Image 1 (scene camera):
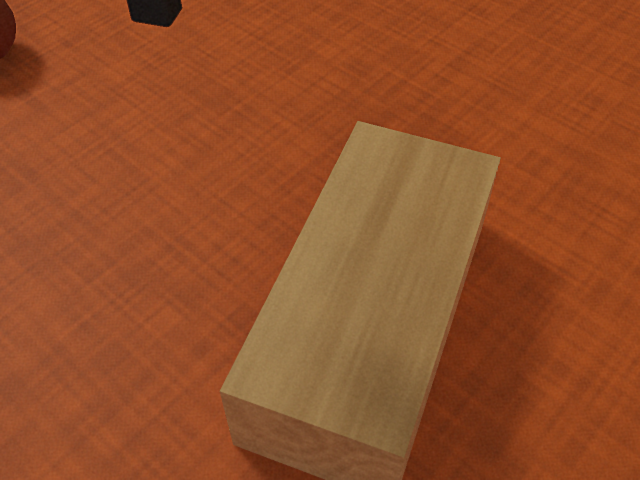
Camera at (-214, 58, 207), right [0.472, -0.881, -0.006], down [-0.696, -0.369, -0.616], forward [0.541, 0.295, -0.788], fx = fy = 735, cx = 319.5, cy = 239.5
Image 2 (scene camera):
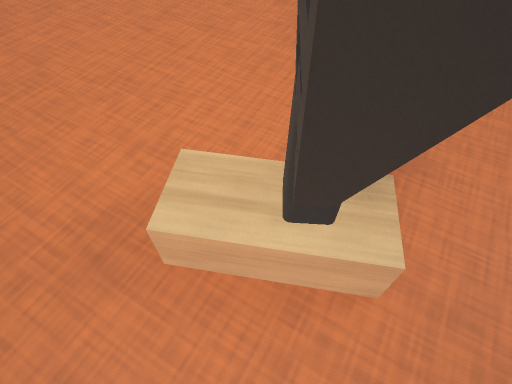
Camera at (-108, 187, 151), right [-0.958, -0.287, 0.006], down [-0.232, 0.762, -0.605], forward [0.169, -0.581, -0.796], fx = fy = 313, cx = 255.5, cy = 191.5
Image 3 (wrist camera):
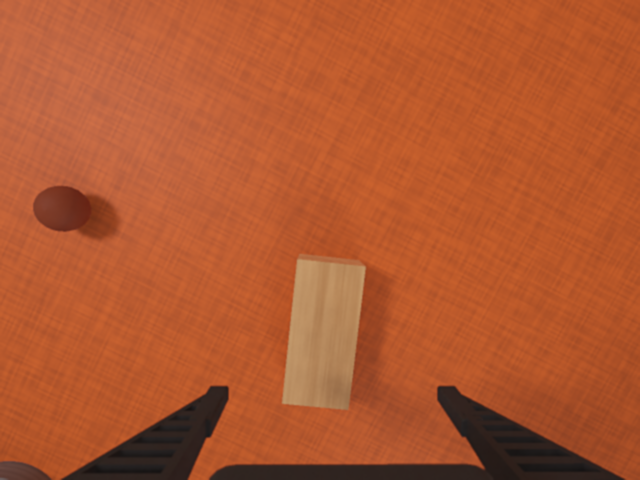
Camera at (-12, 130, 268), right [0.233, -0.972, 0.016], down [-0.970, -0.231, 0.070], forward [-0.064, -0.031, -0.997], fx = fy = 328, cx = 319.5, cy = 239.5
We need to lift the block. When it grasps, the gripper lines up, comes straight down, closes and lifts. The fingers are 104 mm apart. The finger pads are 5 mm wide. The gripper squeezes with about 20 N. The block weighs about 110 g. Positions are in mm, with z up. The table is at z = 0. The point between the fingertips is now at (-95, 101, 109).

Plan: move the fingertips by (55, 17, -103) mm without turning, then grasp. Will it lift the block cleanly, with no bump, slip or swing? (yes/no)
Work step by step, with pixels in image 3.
Open fingertips: (257, 254) and (386, 255)
Their height above the table: 6 mm
Way in: clear.
The fingers overlap it by 28 mm from their tips.
They only catch its edge, so the first finger pushes it aside.
Answer: no

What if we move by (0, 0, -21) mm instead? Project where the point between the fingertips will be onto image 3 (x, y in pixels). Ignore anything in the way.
(331, 372)

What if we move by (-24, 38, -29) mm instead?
(258, 391)
